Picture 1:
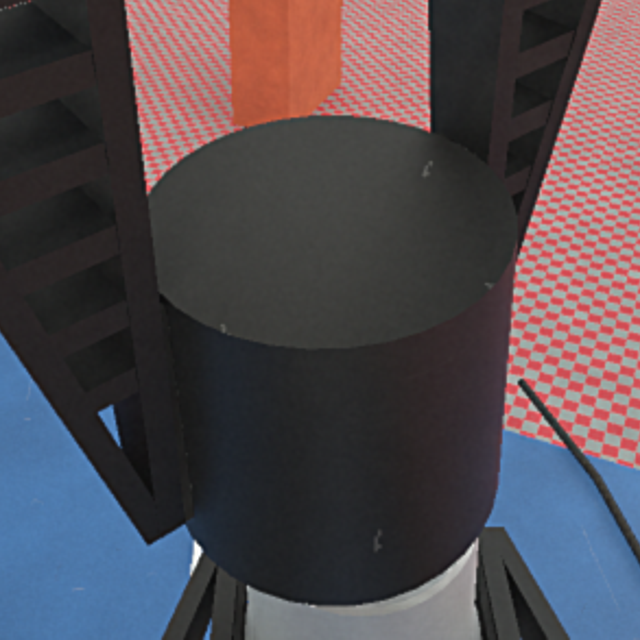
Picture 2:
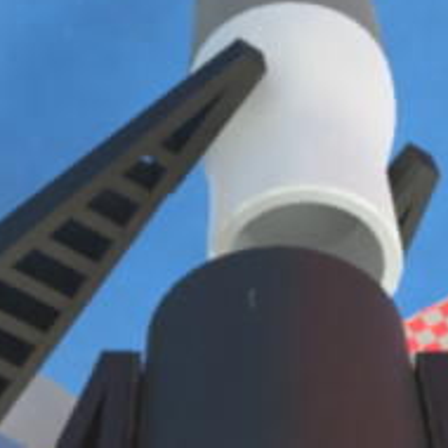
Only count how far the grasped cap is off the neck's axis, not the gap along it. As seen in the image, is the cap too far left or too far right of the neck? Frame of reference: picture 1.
Too far left
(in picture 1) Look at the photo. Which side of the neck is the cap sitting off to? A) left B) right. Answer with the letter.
A
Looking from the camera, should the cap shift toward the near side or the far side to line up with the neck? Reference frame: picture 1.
Far side
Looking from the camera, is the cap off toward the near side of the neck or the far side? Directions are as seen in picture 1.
Near side
